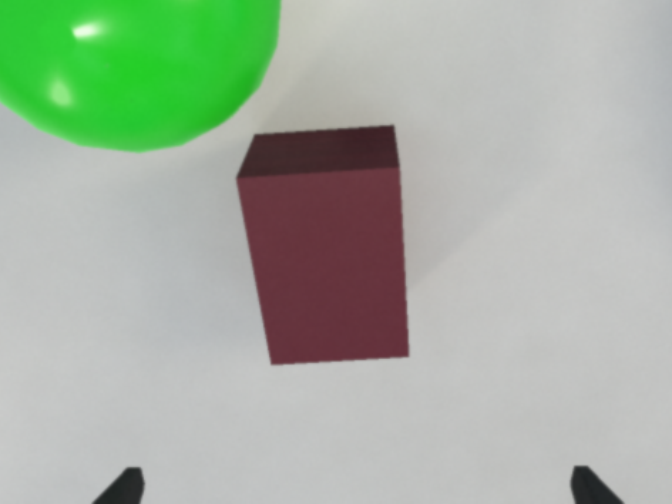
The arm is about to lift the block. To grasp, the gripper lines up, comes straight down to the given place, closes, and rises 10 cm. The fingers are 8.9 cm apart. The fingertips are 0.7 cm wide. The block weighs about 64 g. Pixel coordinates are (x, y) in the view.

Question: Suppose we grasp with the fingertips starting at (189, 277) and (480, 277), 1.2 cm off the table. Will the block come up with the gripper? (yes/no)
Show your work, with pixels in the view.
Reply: Way in: clear.
The fingers overlap it by 1.7 cm from their tips.
Width at the pads: 4.1 cm
Once gripped, the pads press on it head-on.
Weight: about 64 g
Center of mass: (332, 245), 1.3 cm horizontally from the middle of where it's gripped
The pads can hold that.
Answer: yes
